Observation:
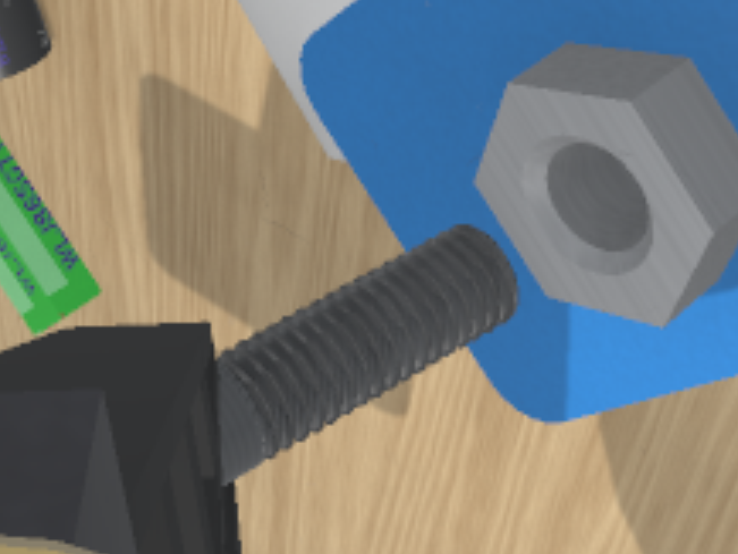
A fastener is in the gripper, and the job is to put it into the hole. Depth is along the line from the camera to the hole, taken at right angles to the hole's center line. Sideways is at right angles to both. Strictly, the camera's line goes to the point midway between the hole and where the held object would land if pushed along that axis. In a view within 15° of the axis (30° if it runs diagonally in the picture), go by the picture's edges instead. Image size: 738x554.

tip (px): (483, 271)
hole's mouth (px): (585, 206)
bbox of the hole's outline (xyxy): [536, 151, 638, 259]
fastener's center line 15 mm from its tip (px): (316, 365)
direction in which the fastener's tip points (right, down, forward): [0.81, -0.43, 0.39]
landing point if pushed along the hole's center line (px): (570, 204)
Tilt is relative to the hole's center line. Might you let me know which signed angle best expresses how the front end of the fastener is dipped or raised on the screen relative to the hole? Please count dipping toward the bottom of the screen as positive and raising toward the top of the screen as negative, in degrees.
+7°
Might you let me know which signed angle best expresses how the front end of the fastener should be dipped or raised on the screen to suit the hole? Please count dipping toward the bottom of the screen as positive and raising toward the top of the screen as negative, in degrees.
-7°
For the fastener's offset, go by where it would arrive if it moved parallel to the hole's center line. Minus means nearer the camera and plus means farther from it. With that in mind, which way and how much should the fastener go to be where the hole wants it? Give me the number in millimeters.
-1.2 mm
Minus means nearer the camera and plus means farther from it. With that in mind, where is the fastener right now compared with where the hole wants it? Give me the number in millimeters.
+1.2 mm
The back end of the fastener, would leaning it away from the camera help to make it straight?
No
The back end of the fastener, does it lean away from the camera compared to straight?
Yes
